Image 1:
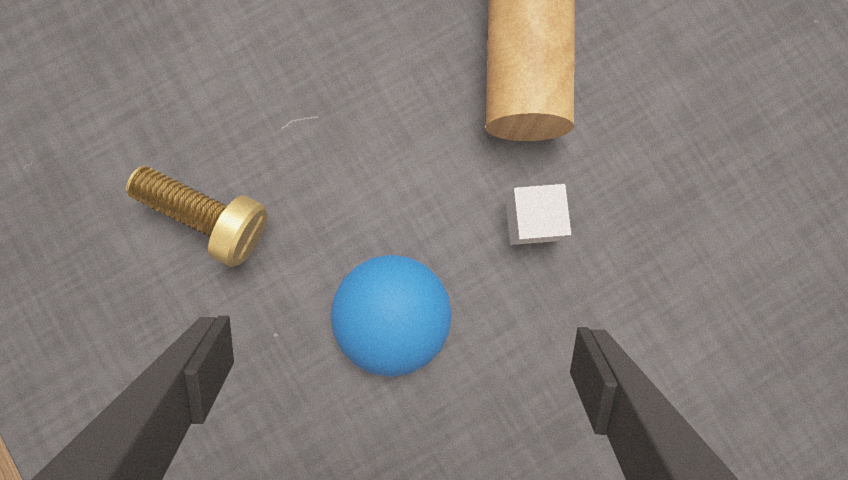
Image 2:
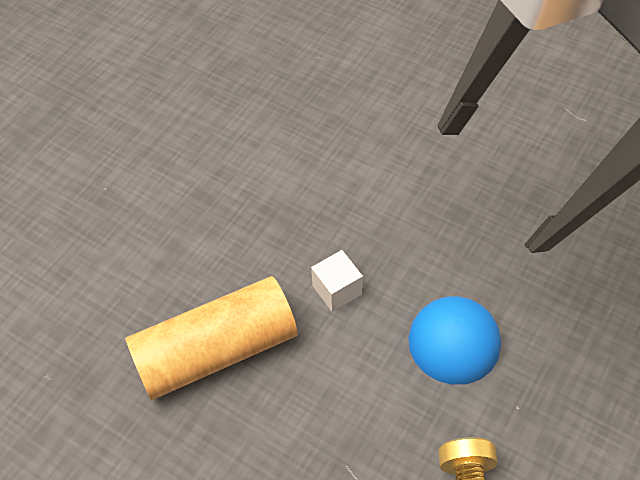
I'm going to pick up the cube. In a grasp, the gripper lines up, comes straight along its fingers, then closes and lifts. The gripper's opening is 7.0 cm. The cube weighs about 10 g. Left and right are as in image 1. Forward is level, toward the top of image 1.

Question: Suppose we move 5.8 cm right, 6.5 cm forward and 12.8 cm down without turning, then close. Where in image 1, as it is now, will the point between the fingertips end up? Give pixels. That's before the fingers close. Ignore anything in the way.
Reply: [535, 180]

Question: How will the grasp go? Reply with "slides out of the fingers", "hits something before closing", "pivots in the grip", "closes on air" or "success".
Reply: success
